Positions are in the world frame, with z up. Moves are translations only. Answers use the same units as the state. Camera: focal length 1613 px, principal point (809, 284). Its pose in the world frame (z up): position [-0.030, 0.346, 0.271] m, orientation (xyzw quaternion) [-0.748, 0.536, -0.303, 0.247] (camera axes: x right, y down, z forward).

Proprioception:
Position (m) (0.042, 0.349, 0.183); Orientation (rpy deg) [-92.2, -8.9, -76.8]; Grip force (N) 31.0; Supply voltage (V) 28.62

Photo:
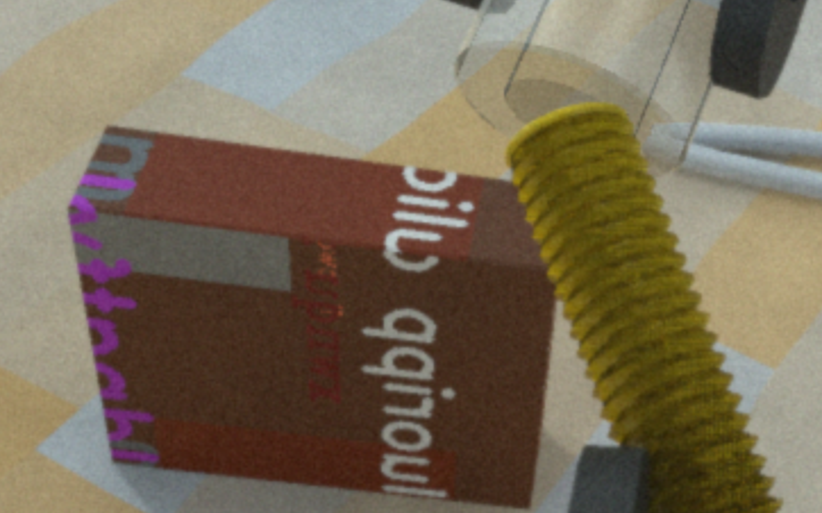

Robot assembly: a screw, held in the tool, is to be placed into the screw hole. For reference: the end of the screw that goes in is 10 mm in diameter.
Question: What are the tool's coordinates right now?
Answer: (0.042, 0.349, 0.183)
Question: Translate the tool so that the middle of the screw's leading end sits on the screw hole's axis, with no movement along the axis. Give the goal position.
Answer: (0.043, 0.350, 0.180)
